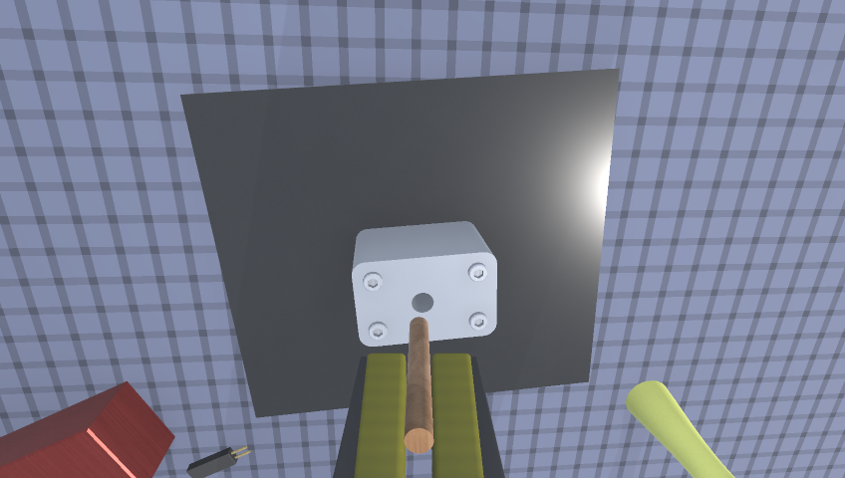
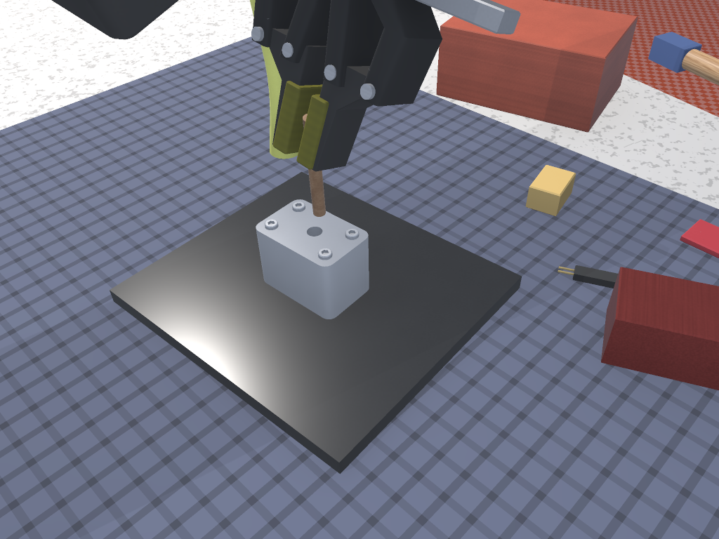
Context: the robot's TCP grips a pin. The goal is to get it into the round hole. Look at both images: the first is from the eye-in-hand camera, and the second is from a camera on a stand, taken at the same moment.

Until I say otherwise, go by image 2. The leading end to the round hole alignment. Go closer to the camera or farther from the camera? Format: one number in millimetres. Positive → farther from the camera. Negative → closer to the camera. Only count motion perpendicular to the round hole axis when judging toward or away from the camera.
0.4
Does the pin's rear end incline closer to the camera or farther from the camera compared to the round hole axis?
Closer
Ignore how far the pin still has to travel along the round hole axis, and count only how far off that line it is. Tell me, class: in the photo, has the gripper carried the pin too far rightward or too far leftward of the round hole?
It has carried it too far rightward.
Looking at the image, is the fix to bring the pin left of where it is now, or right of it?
The fix is to bring it left.
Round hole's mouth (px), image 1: (422, 302)
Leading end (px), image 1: (418, 325)
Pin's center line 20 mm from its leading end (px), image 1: (418, 365)
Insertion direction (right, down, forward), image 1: [-0.09, -0.35, 0.93]
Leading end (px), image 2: (319, 212)
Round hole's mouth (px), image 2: (314, 231)
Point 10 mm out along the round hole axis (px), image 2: (312, 210)
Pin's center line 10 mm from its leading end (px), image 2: (317, 192)
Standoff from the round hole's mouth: 9.2 mm
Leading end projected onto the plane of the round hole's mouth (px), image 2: (320, 231)
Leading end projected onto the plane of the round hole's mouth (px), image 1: (415, 308)
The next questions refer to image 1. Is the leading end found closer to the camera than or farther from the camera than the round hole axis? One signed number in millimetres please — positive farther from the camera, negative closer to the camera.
1.3
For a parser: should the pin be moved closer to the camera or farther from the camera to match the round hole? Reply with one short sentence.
It should be moved closer to the camera.
